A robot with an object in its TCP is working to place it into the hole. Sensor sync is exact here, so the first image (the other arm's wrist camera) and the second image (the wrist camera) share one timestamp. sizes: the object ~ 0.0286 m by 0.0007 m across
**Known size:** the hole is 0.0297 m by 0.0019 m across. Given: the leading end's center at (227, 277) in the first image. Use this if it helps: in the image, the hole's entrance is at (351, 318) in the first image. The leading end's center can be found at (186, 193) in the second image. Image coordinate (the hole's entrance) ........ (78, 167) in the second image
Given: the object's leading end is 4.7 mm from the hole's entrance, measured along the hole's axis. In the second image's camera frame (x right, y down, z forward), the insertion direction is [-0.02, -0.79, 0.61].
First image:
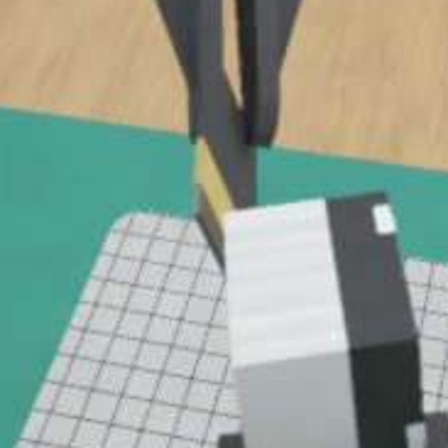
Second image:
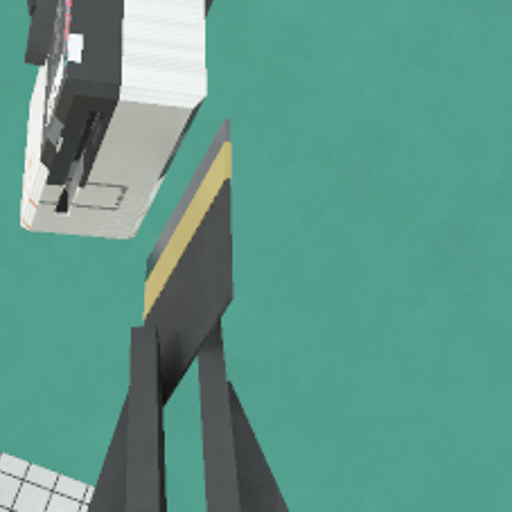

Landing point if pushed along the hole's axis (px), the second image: (185, 161)
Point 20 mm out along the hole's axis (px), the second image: (70, 313)
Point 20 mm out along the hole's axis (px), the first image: (332, 205)
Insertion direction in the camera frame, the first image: [0.16, 0.50, -0.85]
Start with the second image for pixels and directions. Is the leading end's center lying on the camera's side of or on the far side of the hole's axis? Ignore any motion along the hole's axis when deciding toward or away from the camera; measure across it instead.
Camera's side
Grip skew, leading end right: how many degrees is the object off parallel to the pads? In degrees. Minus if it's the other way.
3
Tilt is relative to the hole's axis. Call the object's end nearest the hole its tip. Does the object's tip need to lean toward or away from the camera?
It needs to lean toward the camera.
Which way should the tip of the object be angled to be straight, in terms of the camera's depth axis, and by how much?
Toward the camera, 17°
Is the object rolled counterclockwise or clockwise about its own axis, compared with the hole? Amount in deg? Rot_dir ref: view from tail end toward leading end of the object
Clockwise, 7 deg
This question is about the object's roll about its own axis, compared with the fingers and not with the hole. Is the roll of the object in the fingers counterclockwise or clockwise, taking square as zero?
Clockwise
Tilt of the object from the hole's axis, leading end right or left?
Right
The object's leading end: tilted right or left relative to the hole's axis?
Right
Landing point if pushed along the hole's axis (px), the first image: (229, 307)
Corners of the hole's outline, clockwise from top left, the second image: (91, 112), (106, 113), (67, 215), (54, 214)
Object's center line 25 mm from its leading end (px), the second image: (182, 357)
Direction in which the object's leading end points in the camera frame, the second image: [0.00, -0.58, 0.81]
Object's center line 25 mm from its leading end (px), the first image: (231, 106)
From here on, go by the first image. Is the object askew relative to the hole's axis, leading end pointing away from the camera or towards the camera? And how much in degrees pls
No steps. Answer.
Away, 16 deg
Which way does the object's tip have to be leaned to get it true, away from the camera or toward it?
Toward
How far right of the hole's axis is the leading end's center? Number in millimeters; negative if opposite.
-13.8
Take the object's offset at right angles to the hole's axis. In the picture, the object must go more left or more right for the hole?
More right
